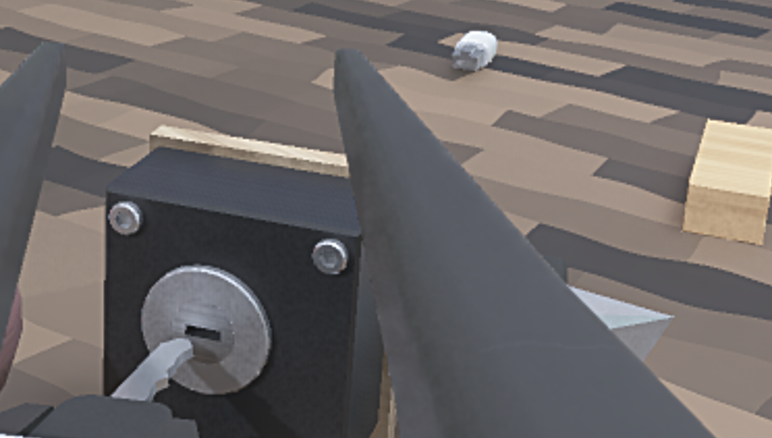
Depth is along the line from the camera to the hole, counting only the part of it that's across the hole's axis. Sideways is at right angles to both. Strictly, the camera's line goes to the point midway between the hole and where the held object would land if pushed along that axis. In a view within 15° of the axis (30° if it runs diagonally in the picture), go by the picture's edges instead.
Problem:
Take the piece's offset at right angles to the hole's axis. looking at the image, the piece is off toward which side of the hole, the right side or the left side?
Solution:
the left side
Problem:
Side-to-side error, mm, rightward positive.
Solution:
-1.4 mm
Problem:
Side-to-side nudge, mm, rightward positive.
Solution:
1.4 mm
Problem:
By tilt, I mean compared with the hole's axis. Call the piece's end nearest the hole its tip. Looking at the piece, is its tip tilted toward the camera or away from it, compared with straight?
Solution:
toward
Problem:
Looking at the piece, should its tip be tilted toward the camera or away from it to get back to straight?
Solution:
away
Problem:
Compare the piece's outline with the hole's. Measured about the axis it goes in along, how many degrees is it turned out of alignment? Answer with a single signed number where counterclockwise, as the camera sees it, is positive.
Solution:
+8 degrees
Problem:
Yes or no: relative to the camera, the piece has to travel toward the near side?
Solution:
Yes
